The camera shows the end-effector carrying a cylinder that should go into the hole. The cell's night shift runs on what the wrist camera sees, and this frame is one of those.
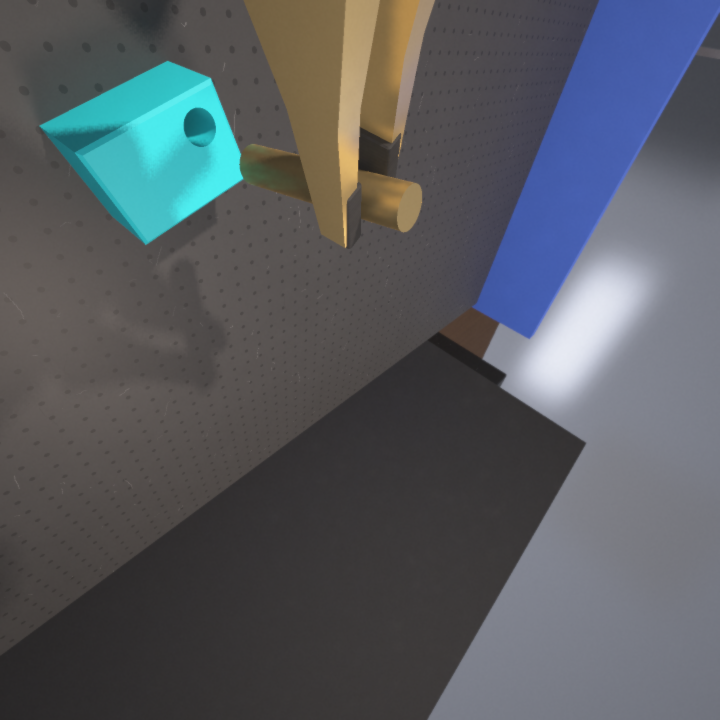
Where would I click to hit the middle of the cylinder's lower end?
(254, 165)

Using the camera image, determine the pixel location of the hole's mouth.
(200, 127)

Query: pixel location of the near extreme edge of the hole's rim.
(184, 119)

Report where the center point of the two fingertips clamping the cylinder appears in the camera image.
(357, 211)

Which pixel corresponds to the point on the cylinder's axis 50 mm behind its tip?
(356, 193)

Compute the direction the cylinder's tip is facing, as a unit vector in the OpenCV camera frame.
[-0.80, -0.41, 0.44]

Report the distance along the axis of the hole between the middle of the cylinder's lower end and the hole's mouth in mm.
35.3 mm

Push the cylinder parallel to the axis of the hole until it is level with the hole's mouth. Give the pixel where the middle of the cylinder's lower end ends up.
(204, 138)

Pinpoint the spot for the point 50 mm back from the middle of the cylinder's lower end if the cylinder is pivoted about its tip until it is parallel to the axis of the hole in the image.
(346, 213)

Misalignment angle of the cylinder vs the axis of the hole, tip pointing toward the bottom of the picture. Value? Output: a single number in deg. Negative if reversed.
8.1

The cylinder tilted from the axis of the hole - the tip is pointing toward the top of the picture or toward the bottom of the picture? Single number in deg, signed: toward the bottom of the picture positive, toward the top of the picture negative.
8.1

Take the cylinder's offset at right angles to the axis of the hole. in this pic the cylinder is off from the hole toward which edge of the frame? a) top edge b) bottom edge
b

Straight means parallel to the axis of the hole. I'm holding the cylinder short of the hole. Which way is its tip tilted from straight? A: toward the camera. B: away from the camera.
A

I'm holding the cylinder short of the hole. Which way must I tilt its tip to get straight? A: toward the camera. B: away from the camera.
B

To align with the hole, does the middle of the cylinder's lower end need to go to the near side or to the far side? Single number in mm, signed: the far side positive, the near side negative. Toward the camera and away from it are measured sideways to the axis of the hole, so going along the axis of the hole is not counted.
-3.0

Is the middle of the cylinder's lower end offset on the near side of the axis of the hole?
no
